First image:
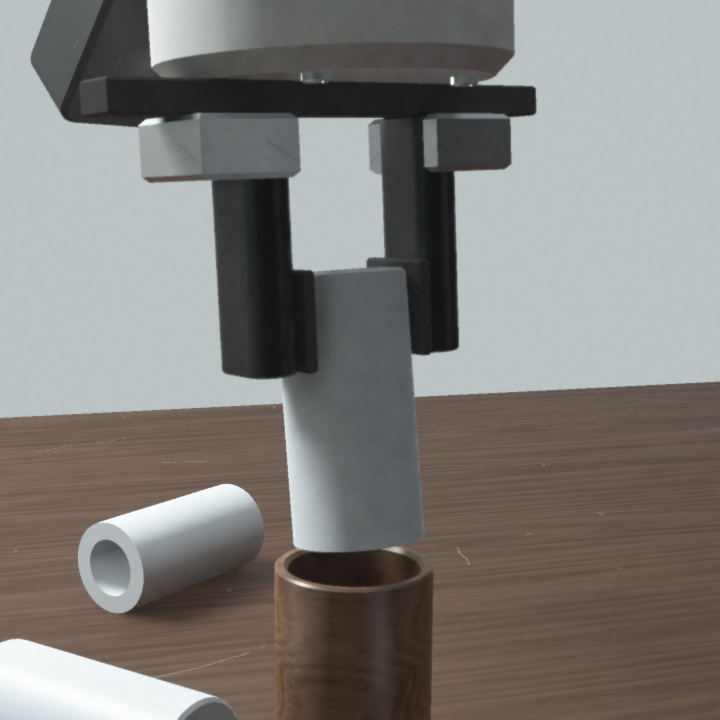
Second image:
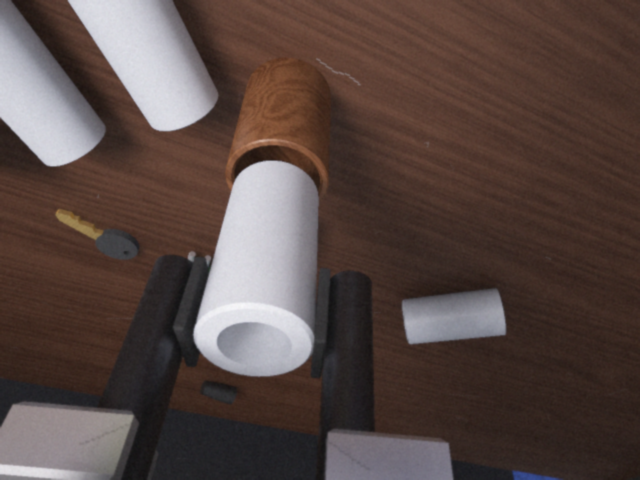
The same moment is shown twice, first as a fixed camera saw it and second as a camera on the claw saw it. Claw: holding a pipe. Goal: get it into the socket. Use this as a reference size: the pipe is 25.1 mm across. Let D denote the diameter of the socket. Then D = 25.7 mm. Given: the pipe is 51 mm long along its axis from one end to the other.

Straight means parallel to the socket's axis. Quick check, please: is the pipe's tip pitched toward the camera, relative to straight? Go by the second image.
No
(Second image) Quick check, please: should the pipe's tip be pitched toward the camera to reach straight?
Yes
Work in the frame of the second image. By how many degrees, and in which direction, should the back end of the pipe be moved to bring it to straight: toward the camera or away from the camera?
8°, away from the camera
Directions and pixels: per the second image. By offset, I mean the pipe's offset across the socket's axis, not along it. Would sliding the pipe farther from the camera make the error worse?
Yes
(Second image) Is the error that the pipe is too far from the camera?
Yes
